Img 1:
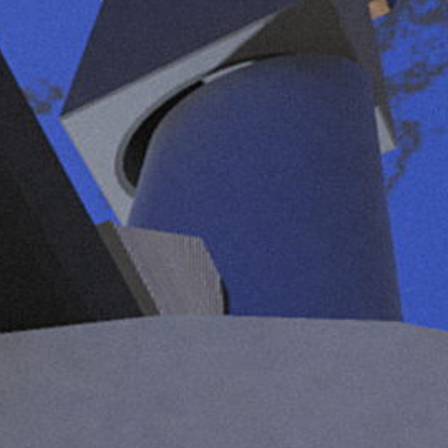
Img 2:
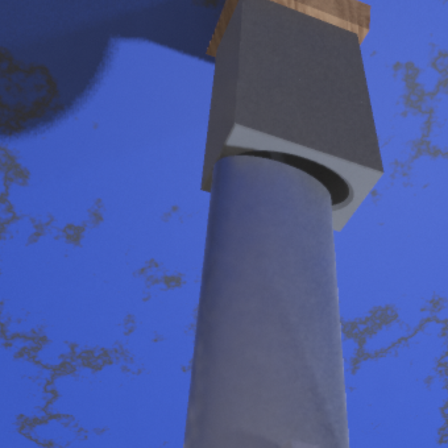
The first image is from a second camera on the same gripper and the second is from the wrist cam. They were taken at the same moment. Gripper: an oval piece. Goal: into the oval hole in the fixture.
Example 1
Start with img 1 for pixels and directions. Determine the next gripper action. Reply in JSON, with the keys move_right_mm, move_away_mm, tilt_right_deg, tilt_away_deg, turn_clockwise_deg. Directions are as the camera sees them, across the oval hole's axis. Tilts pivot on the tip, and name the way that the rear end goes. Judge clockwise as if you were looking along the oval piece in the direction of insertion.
{"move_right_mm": -3.8, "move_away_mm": 2.5, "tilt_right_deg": 1, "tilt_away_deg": 2, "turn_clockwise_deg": -3}
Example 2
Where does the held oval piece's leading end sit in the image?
[258, 123]
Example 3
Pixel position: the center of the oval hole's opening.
[228, 133]
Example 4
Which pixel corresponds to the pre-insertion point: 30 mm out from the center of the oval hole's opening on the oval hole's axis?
[220, 237]
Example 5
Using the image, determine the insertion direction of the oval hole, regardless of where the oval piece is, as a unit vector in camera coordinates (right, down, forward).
[0.03, -0.56, 0.83]
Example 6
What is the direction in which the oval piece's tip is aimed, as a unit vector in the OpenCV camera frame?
[0.05, -0.53, 0.84]
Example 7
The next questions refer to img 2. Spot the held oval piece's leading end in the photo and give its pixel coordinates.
[273, 184]
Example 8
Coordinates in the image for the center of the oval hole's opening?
[291, 182]
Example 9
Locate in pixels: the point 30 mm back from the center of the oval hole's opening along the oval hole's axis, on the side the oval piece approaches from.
[294, 284]
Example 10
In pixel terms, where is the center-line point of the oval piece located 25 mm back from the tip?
[272, 272]
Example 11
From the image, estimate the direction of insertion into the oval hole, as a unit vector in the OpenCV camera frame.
[0.01, -0.64, 0.77]
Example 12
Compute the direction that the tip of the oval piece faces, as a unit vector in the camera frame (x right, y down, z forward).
[0.02, -0.67, 0.74]
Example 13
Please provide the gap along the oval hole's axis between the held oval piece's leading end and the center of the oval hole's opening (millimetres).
2.2
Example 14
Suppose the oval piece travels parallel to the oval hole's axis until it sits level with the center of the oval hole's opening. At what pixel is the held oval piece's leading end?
[273, 178]
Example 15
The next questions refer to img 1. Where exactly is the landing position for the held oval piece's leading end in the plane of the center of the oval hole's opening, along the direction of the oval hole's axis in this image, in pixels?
[258, 116]
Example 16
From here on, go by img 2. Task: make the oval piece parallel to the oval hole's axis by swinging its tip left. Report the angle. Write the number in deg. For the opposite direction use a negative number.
1
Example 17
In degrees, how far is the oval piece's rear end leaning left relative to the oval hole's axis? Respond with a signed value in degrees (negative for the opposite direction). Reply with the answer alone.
1
